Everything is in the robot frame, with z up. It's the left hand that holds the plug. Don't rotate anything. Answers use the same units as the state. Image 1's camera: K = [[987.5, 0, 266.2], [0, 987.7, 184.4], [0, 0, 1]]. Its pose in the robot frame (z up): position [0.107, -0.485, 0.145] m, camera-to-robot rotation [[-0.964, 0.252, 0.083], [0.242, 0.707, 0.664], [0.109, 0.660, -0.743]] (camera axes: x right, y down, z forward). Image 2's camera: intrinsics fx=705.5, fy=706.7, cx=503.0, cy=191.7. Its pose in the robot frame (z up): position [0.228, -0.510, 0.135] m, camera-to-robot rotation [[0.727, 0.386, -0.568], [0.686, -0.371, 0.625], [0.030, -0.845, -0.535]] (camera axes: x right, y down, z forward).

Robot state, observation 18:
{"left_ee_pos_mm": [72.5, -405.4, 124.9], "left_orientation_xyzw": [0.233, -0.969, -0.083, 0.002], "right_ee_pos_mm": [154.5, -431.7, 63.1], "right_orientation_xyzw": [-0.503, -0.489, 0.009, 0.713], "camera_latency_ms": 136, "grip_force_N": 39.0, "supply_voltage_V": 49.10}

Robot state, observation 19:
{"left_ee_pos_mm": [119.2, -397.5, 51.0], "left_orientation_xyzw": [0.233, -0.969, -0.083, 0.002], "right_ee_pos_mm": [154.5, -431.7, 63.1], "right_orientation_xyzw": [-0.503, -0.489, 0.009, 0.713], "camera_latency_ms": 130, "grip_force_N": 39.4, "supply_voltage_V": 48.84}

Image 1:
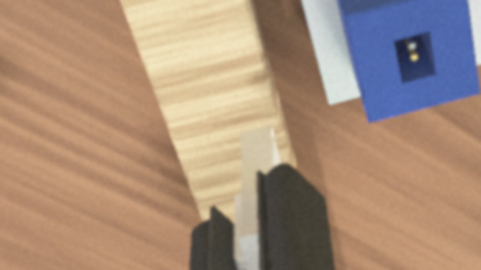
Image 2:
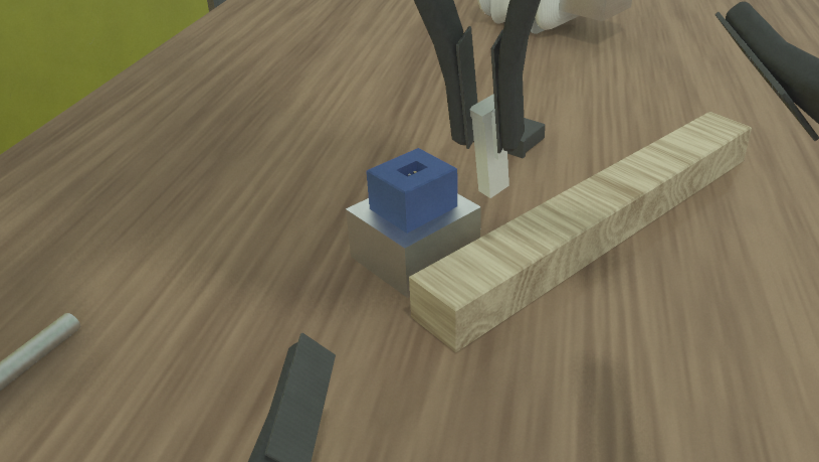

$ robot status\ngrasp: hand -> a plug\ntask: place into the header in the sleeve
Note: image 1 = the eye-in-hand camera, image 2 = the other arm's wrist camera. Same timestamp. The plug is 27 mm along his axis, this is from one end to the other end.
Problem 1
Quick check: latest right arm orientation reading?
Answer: [-0.503, -0.489, 0.009, 0.713]
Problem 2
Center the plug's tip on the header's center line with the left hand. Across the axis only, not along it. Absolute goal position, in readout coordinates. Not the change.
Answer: [94.9, -405.5, 51.0]
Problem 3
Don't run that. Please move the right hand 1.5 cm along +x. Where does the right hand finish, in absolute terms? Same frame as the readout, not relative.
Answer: [169.5, -431.7, 63.1]
